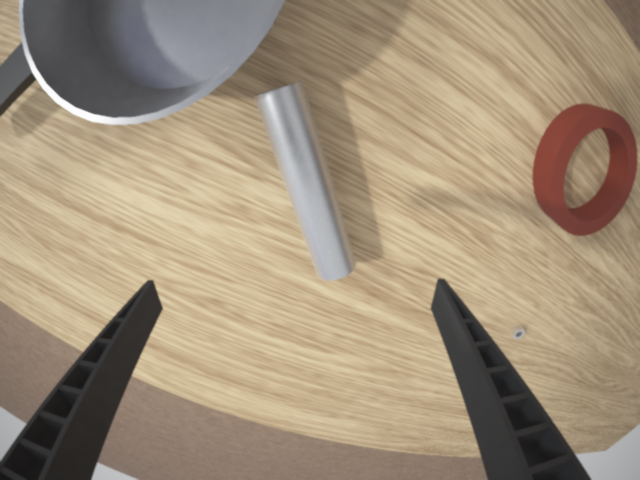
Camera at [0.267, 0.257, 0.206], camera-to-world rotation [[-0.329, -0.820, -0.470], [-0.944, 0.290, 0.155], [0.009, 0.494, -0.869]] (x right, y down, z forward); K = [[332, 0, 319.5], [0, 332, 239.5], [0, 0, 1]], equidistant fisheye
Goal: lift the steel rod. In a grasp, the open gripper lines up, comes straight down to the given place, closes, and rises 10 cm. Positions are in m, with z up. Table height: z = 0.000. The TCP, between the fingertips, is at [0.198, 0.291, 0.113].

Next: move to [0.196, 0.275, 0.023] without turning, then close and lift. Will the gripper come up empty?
Yes

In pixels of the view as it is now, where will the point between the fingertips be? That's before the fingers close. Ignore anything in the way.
[327, 195]

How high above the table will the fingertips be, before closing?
0.023 m
